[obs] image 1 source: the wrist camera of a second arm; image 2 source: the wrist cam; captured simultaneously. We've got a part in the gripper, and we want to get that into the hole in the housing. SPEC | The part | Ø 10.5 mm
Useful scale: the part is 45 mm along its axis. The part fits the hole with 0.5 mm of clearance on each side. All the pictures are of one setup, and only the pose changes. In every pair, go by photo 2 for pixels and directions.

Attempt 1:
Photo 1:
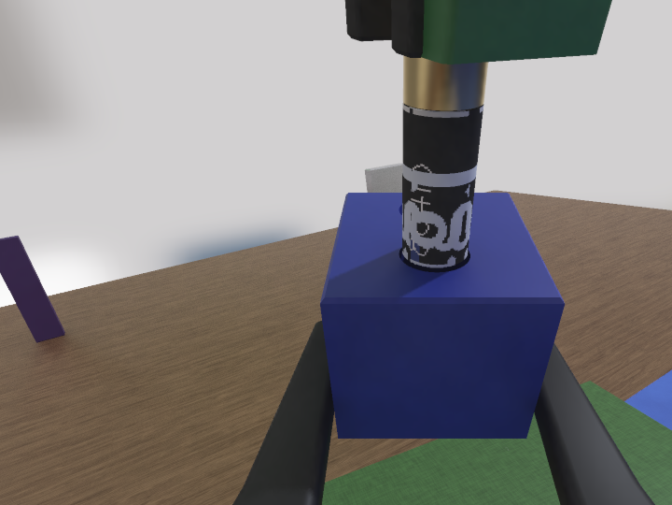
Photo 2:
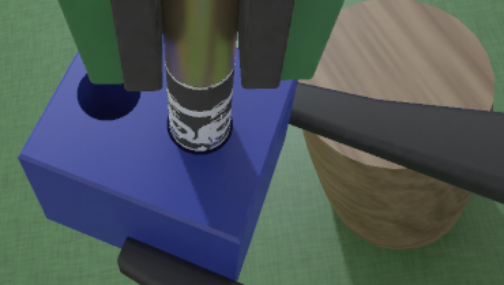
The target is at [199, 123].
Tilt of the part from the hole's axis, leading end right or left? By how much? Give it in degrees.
0°
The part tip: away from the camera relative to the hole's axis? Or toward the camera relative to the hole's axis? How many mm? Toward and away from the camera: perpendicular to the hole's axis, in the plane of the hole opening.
0.0 mm
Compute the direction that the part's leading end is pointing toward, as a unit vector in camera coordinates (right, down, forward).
[0.02, 0.61, 0.79]

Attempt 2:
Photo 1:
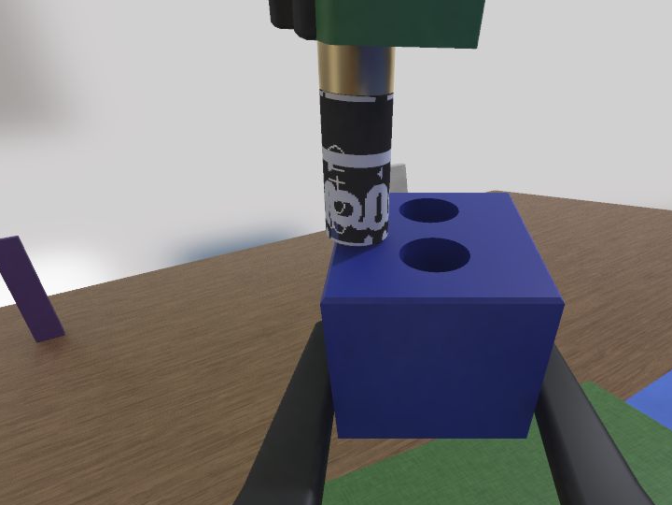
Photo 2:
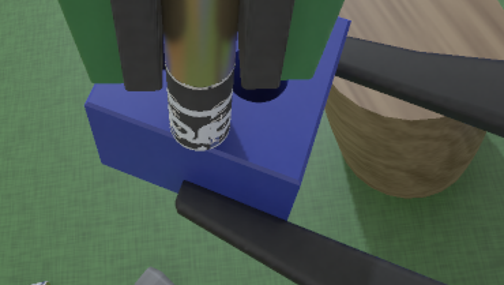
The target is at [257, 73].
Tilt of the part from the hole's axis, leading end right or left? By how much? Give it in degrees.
right, 1°
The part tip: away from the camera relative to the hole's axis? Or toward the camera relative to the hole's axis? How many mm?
toward, 11.0 mm
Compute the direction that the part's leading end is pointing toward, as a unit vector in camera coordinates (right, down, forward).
[0.02, 0.61, 0.79]

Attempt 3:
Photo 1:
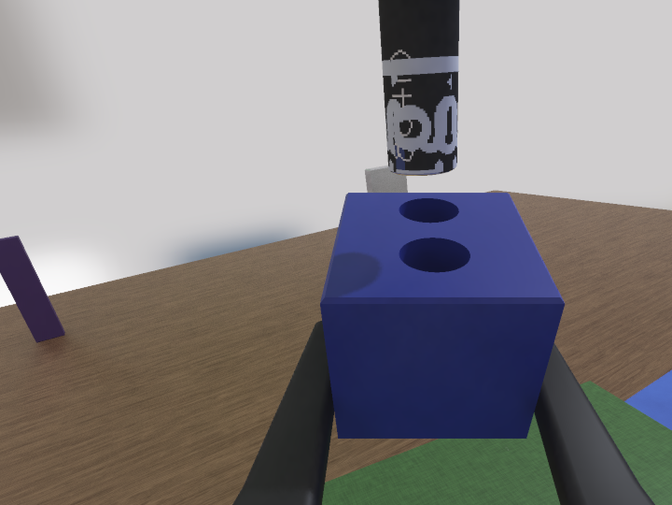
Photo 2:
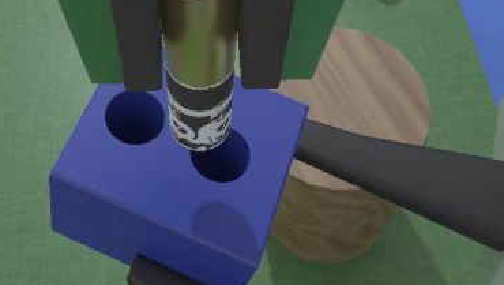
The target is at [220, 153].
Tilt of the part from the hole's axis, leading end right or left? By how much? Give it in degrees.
right, 8°
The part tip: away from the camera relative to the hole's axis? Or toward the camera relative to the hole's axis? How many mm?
toward, 1.9 mm
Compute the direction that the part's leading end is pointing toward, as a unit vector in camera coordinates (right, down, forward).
[0.02, 0.61, 0.79]
